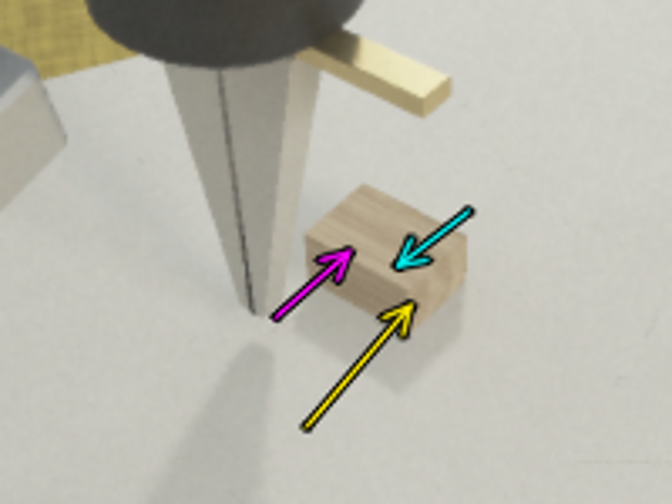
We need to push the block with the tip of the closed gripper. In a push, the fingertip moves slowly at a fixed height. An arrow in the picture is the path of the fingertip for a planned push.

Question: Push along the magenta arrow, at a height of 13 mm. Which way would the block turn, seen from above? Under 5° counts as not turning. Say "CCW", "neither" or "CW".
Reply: CW
